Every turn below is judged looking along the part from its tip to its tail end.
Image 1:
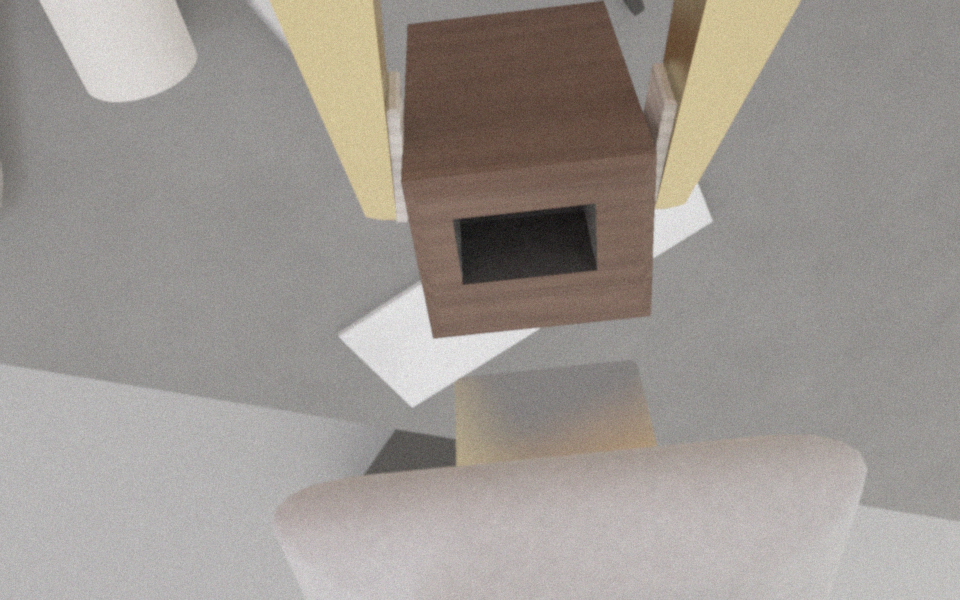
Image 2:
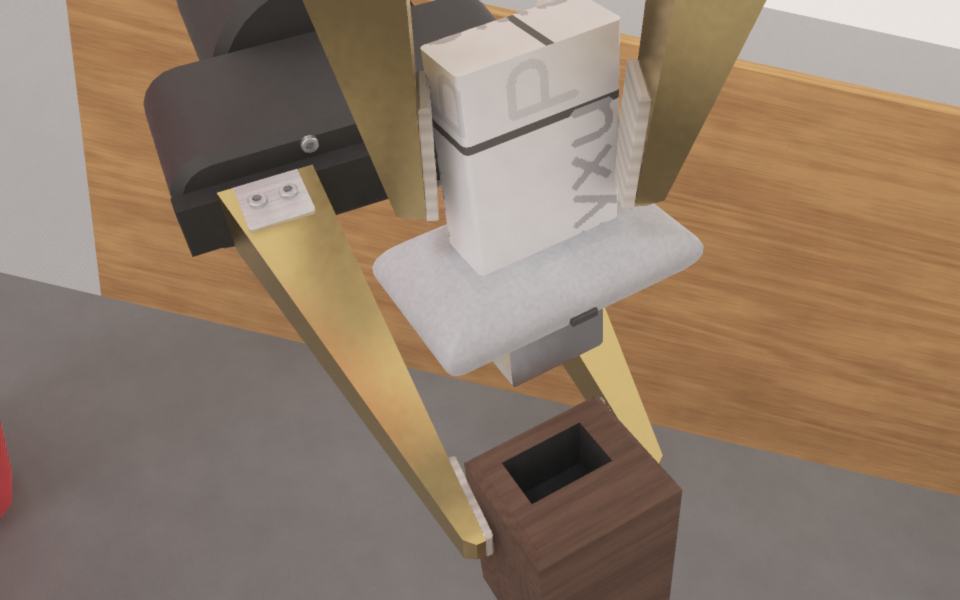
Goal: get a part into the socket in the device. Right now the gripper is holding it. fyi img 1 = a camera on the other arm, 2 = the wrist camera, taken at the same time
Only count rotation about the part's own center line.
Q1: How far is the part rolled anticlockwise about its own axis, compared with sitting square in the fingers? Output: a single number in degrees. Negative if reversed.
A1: -25
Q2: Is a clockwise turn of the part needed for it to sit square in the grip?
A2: No
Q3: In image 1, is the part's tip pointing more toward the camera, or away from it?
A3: Away
